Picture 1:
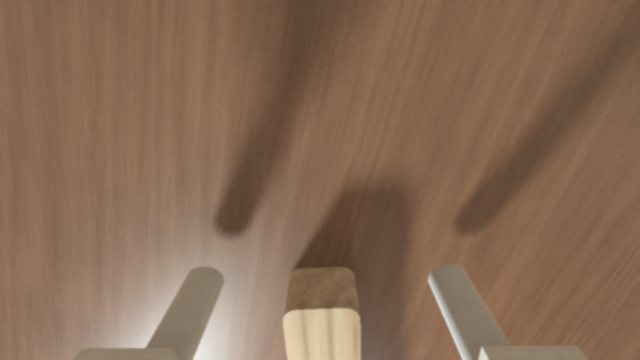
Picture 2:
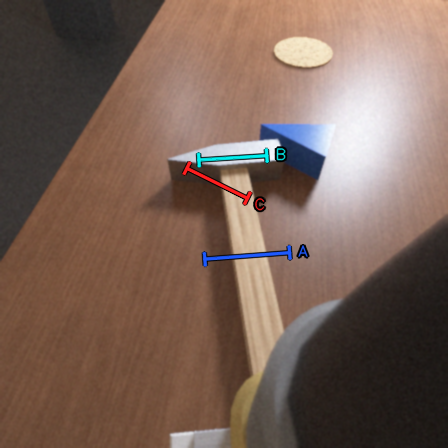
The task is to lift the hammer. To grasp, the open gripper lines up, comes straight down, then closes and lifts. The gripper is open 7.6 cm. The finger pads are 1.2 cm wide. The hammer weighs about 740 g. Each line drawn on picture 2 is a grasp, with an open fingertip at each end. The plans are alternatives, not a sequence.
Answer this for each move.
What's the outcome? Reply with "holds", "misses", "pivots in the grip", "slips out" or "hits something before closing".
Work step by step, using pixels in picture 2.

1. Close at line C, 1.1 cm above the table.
Open fingertips: (186, 168) and (247, 198)
Way in: a finger hits the hammer at (183, 155).
Answer: hits something before closing

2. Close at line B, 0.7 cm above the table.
Open fingertips: (198, 159) and (266, 155)
Way in: a finger hits the triangular plastic block at (278, 132).
Answer: hits something before closing
